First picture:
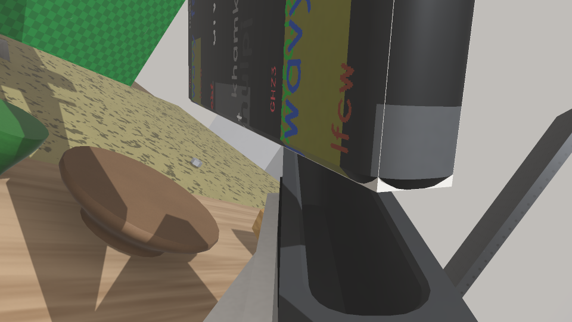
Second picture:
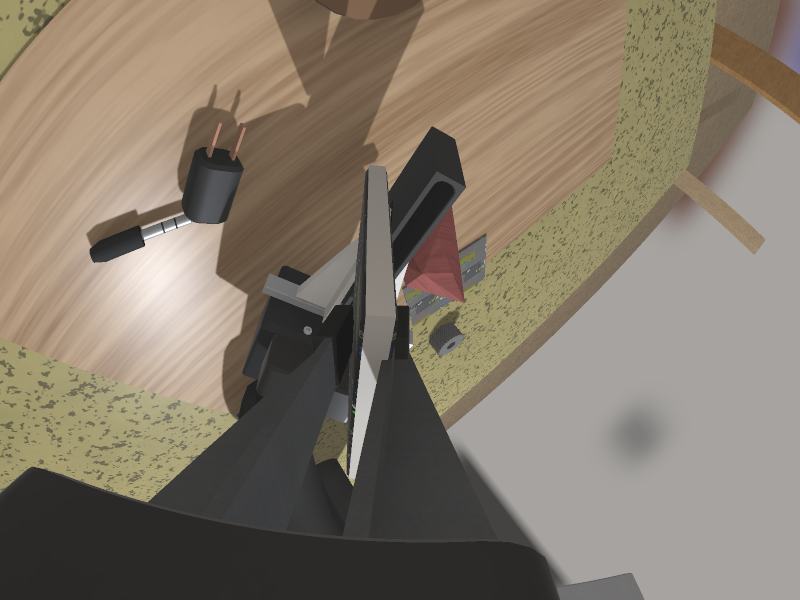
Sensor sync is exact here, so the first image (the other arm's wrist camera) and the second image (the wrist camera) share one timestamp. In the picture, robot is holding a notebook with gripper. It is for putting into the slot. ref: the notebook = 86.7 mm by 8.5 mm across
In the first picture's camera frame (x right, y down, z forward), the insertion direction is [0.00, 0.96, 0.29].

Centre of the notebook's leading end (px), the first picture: (248, 120)
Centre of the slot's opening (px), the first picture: (322, 147)
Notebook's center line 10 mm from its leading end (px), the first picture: (249, 58)
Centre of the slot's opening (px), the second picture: (395, 256)
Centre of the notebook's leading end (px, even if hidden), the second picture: (366, 256)
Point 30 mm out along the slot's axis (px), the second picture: (392, 303)
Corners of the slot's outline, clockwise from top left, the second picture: (437, 179), (457, 190), (363, 314), (347, 308)
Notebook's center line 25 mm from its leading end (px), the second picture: (365, 293)
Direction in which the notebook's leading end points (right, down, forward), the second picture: [-0.06, -0.66, 0.75]
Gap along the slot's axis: 5.5 mm
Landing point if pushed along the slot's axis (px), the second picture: (367, 249)
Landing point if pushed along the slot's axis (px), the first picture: (249, 152)
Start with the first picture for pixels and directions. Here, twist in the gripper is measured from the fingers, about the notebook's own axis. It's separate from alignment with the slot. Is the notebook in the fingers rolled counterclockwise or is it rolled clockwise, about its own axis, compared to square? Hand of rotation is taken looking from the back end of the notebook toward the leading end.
Clockwise
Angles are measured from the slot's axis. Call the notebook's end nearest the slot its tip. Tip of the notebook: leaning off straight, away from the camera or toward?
Toward
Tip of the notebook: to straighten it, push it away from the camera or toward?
Away
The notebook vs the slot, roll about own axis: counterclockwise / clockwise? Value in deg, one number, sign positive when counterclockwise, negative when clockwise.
21.3
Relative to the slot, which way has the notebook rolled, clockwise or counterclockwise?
Counterclockwise
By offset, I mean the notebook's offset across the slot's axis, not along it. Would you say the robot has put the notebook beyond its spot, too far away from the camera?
No
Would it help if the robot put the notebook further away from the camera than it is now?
Yes
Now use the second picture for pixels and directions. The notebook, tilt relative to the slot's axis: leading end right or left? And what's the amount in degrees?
4.5° left
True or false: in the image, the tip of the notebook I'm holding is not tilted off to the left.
False
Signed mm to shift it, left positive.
-12.9 mm
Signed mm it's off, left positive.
12.9 mm
